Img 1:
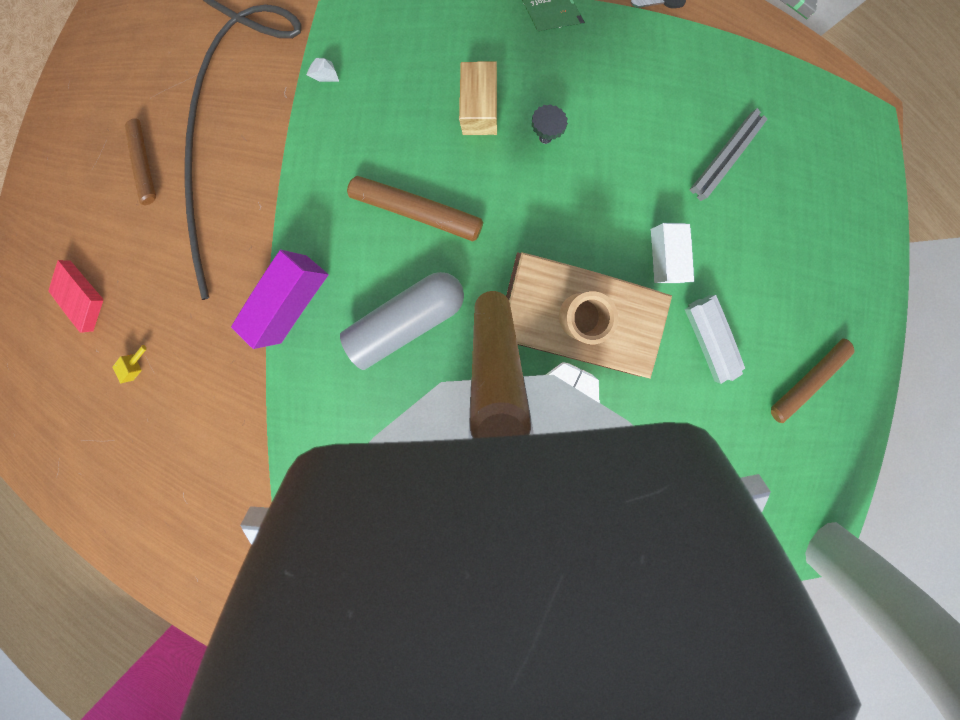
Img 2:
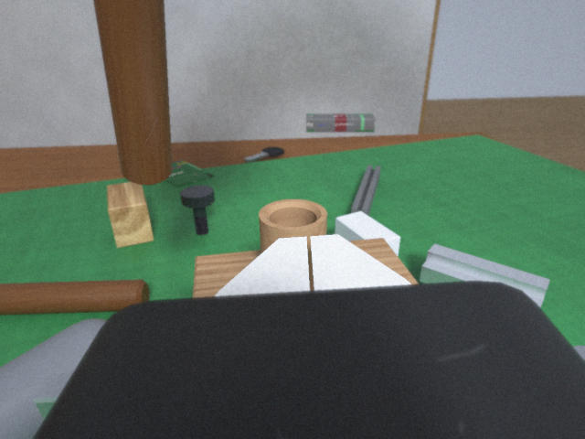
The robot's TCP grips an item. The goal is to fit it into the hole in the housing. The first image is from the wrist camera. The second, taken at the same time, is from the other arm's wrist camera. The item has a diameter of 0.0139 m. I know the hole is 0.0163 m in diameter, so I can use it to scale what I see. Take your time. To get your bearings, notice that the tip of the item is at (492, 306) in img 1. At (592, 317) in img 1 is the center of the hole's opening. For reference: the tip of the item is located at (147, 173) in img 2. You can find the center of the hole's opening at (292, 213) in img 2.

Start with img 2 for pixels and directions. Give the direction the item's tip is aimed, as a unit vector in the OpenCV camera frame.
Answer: [-0.17, 0.70, 0.69]
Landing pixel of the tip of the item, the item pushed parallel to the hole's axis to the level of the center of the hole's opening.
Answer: (159, 234)
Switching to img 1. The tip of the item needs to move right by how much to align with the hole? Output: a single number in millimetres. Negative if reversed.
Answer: +43.9
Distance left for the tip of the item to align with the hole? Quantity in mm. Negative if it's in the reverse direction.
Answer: -43.9
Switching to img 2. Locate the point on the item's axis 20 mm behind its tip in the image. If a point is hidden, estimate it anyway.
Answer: (141, 112)
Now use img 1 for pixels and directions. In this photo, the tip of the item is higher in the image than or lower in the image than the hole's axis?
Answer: Higher
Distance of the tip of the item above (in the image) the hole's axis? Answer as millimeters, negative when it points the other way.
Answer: +4.6
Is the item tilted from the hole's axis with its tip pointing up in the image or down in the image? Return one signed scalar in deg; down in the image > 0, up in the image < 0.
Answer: -20.0
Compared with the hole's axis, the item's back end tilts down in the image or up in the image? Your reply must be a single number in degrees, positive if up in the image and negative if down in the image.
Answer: -20.0
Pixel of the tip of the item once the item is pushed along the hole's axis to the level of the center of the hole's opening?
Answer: (493, 306)
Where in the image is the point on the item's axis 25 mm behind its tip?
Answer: (494, 332)
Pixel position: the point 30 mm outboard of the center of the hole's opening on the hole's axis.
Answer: (609, 320)
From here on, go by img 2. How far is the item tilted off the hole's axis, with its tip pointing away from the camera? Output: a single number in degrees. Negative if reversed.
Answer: +19.0
